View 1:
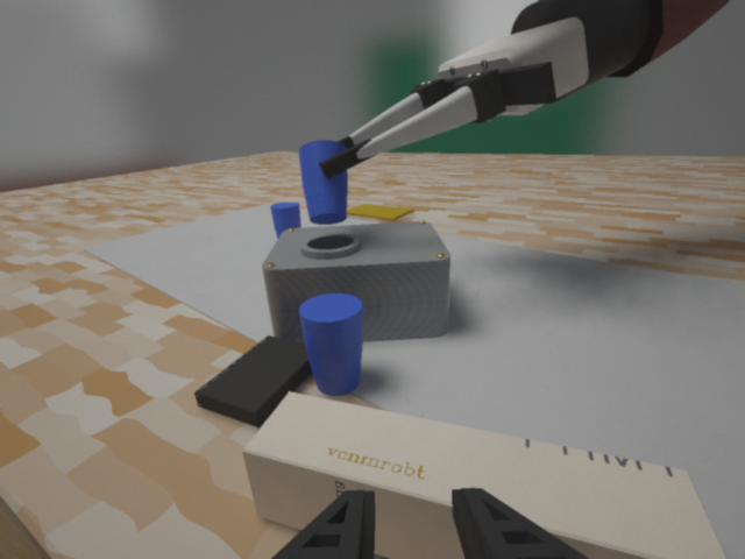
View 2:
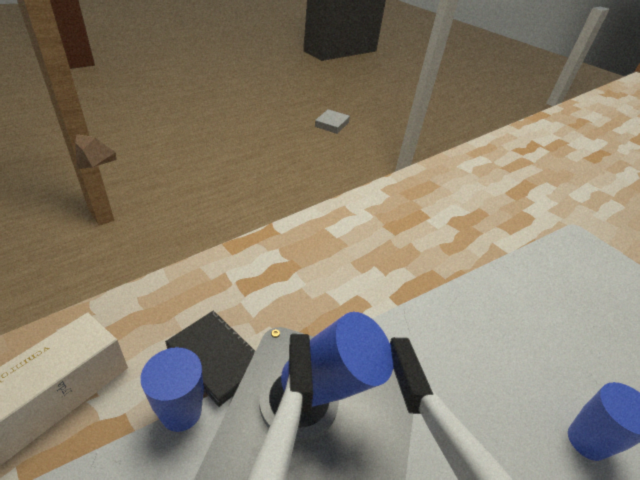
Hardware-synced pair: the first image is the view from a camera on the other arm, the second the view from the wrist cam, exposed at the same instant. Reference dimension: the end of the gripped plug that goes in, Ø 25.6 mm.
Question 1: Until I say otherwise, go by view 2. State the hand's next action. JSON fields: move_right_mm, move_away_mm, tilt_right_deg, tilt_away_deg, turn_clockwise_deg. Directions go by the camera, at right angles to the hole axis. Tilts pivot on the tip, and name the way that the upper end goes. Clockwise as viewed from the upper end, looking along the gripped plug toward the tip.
{"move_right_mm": -0.2, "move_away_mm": 0.0, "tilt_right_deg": -31, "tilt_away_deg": 4, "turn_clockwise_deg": 0}
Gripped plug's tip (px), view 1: (328, 219)
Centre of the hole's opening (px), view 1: (330, 242)
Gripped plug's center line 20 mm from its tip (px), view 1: (325, 185)
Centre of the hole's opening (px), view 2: (299, 397)
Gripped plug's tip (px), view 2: (302, 381)
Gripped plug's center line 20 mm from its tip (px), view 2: (331, 365)
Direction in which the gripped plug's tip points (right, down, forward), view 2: [-0.60, 0.52, 0.61]
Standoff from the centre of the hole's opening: 1.32 cm
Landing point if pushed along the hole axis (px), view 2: (299, 397)
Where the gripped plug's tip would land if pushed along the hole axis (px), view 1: (330, 242)
